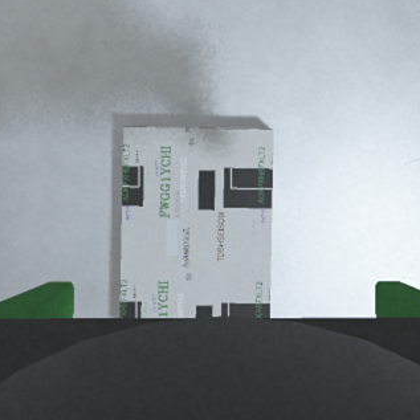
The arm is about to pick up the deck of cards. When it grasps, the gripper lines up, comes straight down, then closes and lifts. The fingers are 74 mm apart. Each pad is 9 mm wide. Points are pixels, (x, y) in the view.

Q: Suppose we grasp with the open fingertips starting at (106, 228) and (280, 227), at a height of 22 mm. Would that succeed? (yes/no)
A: no
